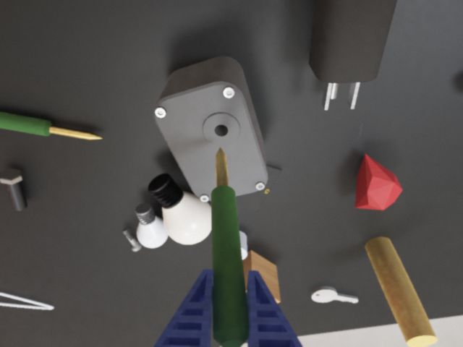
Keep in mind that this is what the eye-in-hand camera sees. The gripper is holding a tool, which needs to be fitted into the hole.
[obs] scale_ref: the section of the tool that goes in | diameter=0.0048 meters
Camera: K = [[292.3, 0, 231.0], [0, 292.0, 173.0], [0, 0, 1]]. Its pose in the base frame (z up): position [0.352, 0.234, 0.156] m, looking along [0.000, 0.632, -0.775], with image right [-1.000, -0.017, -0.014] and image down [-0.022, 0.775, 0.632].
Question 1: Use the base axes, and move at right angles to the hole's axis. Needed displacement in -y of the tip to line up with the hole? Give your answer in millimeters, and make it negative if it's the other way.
5.1
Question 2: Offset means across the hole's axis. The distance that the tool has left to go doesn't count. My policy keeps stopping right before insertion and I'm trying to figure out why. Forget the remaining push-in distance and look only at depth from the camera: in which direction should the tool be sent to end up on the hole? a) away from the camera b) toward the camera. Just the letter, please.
b
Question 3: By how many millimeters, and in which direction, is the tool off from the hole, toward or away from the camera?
5.1 mm away from the camera
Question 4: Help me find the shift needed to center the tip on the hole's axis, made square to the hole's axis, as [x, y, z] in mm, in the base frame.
[-0.3, -5.1, 0.0]
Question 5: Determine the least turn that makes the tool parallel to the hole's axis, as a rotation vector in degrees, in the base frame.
[0, 5, 0]
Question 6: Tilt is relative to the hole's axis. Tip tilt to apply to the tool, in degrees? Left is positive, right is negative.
-4.5°
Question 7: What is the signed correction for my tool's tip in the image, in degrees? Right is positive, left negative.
4.5°
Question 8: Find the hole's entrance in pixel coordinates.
(221, 130)
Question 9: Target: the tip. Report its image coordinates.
(220, 147)
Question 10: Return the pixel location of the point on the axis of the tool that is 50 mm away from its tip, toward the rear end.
(225, 232)
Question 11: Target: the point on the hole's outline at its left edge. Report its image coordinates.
(214, 130)
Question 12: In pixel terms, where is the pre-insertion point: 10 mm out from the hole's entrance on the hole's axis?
(220, 142)
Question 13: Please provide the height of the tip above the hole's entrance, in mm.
6.8 mm
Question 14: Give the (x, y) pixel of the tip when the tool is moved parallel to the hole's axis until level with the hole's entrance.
(220, 139)
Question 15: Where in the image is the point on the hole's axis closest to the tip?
(220, 138)
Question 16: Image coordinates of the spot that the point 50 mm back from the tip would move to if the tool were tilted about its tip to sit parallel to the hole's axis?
(213, 232)
